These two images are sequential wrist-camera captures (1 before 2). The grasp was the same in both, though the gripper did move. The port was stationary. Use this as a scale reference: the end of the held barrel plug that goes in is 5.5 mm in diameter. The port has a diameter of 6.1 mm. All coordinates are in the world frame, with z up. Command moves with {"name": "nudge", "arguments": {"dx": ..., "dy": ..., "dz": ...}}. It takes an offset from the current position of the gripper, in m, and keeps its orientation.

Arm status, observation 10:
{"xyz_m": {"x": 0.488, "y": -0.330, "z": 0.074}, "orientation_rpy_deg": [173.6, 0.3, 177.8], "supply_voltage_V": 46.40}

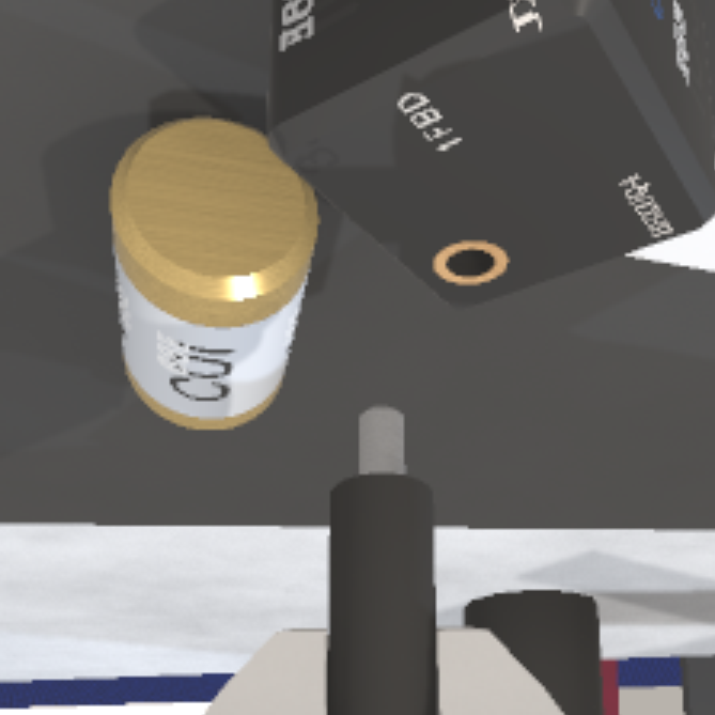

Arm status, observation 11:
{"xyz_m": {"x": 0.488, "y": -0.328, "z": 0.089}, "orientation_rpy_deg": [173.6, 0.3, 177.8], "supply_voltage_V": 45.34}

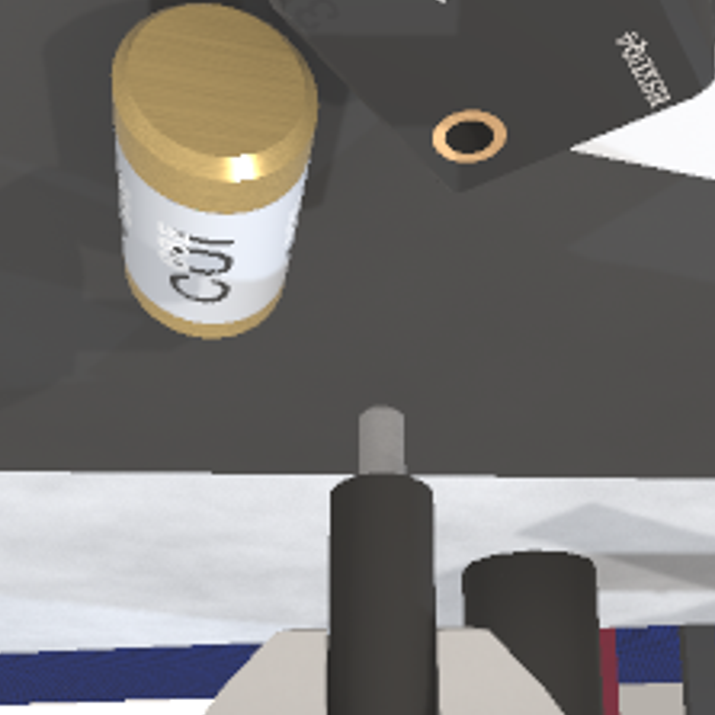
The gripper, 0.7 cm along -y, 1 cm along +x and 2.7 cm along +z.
{"name": "nudge", "arguments": {"dx": 0.010, "dy": -0.007, "dz": 0.027}}

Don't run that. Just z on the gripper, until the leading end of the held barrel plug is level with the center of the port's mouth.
{"name": "nudge", "arguments": {"dx": 0.000, "dy": 0.000, "dz": -0.034}}

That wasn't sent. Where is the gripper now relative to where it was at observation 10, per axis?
{"x": 0.000, "y": 0.002, "z": 0.015}
